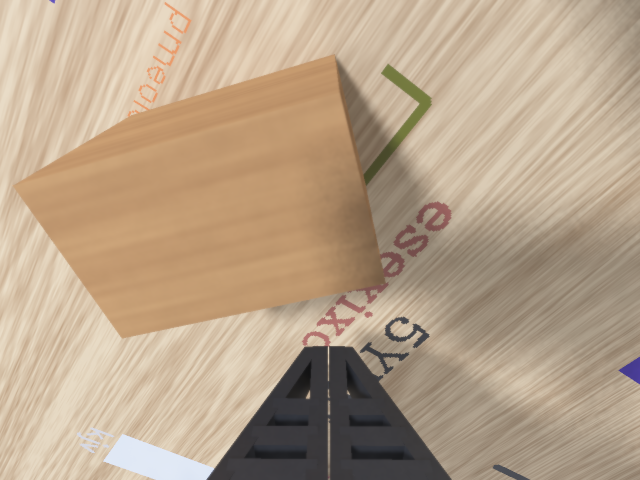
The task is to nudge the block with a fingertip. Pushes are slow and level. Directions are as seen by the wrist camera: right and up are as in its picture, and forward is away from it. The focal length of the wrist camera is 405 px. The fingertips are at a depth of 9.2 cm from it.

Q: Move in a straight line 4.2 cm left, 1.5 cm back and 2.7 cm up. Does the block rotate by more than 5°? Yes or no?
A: Yes

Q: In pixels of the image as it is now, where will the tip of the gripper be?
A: [110, 240]
